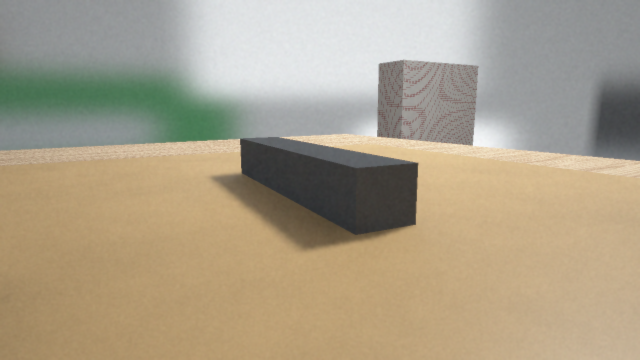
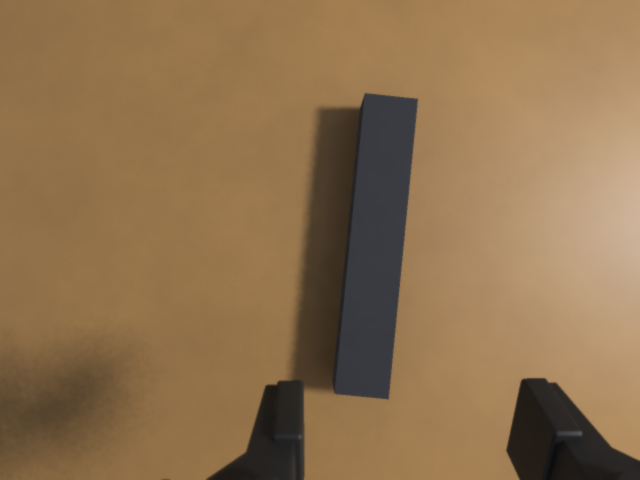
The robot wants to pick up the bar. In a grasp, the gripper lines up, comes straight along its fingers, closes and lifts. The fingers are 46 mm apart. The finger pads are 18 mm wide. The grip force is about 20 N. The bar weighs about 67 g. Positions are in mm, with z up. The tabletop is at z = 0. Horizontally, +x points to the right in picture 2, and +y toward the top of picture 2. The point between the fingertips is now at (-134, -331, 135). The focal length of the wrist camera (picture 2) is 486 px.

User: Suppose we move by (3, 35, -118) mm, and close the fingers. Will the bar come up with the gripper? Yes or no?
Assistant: Yes
